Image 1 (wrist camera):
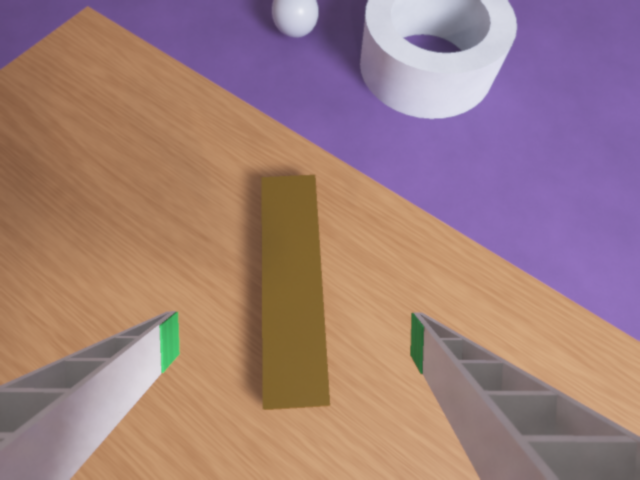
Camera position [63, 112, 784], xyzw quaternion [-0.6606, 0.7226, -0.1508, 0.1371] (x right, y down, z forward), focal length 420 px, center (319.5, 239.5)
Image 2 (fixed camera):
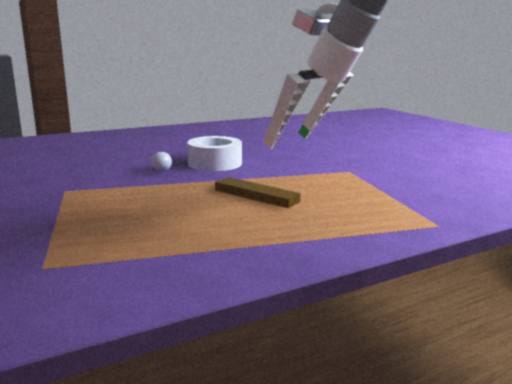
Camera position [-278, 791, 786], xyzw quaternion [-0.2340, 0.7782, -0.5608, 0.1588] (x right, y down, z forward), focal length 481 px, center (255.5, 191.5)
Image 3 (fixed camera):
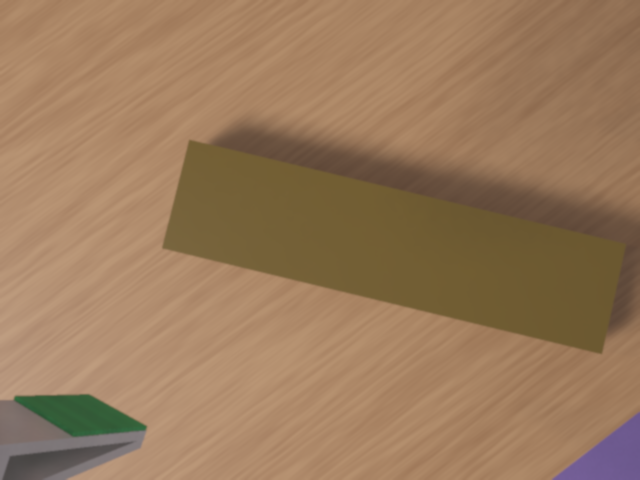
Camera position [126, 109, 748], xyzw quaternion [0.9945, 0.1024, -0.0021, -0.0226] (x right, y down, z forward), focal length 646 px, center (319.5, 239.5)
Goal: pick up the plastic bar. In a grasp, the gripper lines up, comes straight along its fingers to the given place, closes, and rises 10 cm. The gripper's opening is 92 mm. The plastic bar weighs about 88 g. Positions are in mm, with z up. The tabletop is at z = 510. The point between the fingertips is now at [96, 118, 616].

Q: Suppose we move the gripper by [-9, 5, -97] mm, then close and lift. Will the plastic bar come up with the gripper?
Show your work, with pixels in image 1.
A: Open fingertips: [218, 379] and [372, 380]
Their height above the table: 9 mm
Way in: clear.
The fingers overlap it by 13 mm from their tips.
Width at the pads: 39 mm
Once gripped, the pads press on it head-on.
Weight: about 88 g
Center of mass: [292, 282]
The pads can hold that.
Answer: Yes
